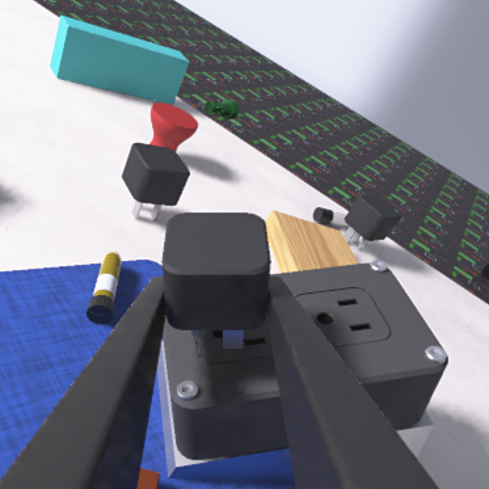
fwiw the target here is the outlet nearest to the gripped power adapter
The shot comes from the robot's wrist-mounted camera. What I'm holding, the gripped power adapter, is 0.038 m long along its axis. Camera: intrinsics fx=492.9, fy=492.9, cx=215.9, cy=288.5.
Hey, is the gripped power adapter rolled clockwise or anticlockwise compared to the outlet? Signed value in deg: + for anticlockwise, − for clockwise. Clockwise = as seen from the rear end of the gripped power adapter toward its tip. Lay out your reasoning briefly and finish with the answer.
Across its tip, its midline runs from (191, 333) to (241, 333)
Matched to the outlet, that would run from (191, 336) to (240, 330)
So it's rolled about 10° clockwise
=> -10
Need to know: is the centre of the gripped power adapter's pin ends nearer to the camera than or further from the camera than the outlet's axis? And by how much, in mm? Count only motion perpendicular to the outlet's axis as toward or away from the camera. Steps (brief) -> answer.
Tip at (216, 333), outlet at (236, 329)
Gap along the axis ≈ 6.9 mm
Pushed straight in, it lands at (216, 347)
Its miss has a component of 17.7 px nearer to the camera
Scale that way ≈ 2.17 px/mm
Offset = 17.7 / 2.17 = 8.2 mm
=> 8.2 mm nearer
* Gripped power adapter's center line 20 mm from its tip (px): (216, 287)
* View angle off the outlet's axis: 43°
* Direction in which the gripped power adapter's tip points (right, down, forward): [0.00, 0.76, 0.65]
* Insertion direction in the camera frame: [0.01, 0.74, 0.68]
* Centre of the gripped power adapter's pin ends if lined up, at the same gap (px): (237, 316)
